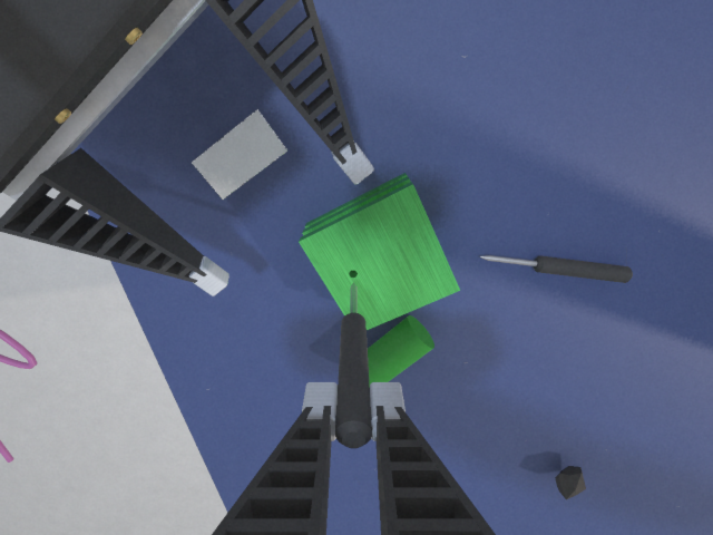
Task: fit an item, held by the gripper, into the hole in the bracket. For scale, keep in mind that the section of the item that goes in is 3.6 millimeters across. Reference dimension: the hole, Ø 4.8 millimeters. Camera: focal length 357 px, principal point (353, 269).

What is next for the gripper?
It's lined up and straight, so slide it straight in.

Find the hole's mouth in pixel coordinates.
(353, 273)

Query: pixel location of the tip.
(353, 283)

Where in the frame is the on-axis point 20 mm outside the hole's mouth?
(352, 291)

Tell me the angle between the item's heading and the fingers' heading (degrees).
0

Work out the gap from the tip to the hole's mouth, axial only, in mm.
10.8

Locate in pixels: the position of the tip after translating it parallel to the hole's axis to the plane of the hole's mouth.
(353, 274)

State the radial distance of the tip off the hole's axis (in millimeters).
0.3

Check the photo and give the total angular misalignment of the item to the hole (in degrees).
1
